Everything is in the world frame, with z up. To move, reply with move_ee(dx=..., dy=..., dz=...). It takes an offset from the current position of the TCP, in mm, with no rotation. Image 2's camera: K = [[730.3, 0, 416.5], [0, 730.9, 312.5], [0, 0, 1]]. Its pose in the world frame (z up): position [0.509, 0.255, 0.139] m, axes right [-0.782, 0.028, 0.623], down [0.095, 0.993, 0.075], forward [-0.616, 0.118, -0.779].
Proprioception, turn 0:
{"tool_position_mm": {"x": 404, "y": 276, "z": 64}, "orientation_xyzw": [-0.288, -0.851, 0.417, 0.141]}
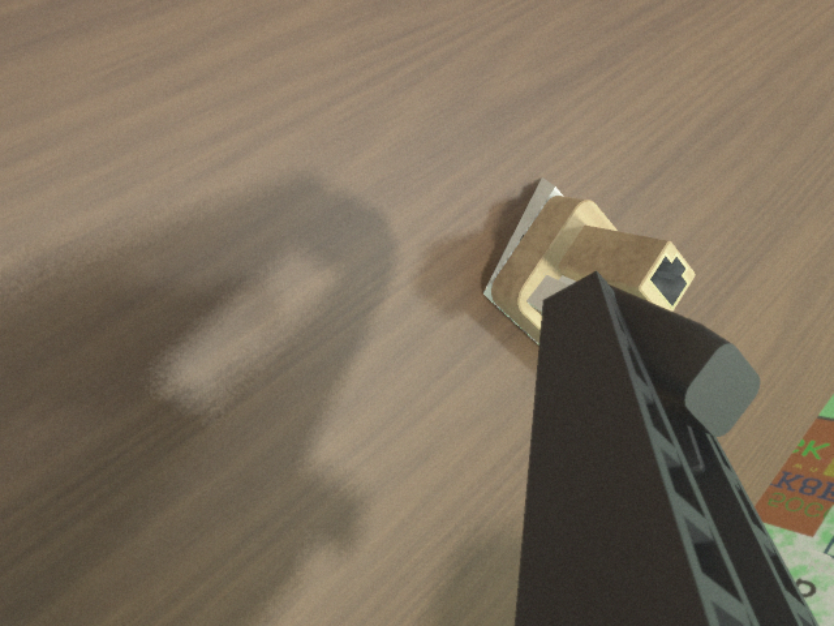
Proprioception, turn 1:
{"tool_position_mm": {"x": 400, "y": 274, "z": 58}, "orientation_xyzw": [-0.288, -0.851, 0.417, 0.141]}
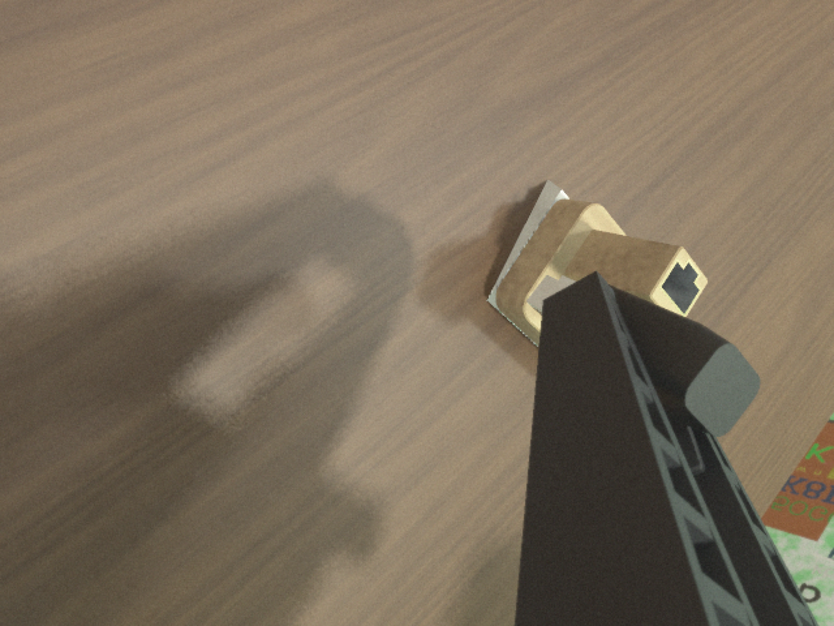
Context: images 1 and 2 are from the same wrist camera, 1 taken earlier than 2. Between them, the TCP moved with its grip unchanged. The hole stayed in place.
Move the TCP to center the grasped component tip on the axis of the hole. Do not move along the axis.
move_ee(dx=-42, dy=0, dz=5)
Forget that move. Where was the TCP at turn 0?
{"x": 404, "y": 276, "z": 64}
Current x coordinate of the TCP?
400
